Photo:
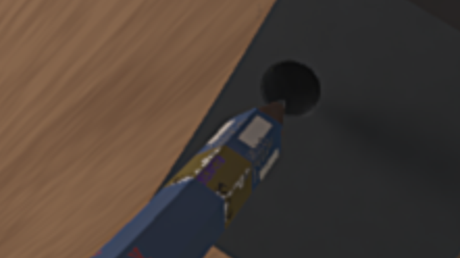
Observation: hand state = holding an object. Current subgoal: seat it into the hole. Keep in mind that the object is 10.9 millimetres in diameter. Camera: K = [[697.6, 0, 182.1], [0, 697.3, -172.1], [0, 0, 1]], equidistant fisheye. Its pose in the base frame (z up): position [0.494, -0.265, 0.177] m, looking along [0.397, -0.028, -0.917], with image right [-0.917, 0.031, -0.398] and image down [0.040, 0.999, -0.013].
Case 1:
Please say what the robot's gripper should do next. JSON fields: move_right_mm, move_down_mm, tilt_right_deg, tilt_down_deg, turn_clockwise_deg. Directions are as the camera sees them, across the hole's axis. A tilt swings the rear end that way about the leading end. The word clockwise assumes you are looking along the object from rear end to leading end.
{"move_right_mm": -0.1, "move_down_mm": 0.0, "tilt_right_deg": 0, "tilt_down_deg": 0, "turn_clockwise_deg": 0}
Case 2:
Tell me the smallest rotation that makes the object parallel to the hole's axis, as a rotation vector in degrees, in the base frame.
[0, 0, 0]
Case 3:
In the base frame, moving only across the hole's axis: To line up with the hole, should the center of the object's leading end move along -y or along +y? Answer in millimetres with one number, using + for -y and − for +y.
0.1
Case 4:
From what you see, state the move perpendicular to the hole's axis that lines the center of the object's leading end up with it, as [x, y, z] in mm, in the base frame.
[0.1, -0.1, 0.0]
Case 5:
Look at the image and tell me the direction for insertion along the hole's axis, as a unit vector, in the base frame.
[0.00, 0.00, -1.00]
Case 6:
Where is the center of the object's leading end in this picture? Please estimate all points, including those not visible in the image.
[282, 102]
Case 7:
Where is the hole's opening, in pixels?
[291, 89]
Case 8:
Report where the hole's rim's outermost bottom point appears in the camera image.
[290, 116]
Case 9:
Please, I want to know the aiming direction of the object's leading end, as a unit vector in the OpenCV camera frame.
[0.40, 0.01, 0.92]
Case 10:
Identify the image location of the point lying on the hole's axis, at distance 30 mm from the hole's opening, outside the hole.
[246, 145]
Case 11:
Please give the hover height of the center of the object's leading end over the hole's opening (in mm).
7.4
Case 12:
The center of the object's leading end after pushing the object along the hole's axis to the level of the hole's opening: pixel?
[291, 90]
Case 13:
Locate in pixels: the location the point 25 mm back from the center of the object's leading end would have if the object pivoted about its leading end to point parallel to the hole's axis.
[242, 151]
